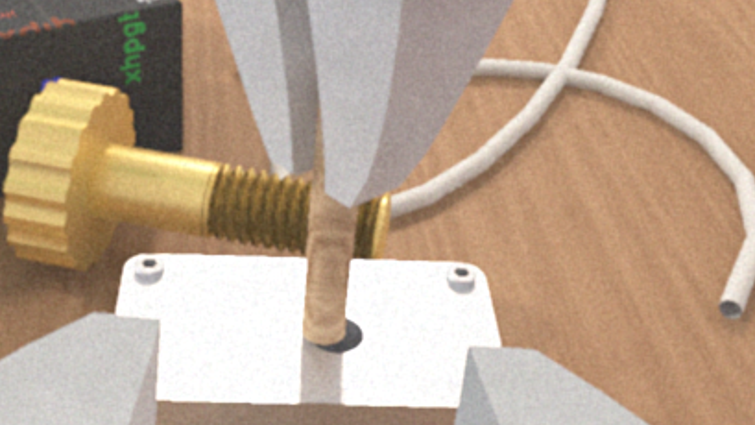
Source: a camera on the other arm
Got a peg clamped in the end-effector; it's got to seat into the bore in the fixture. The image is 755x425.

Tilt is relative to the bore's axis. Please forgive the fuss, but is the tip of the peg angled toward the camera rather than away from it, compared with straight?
Yes
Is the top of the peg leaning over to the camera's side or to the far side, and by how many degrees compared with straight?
To the far side, 5 degrees.
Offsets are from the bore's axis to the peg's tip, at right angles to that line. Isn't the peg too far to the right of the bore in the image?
No
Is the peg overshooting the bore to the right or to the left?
left
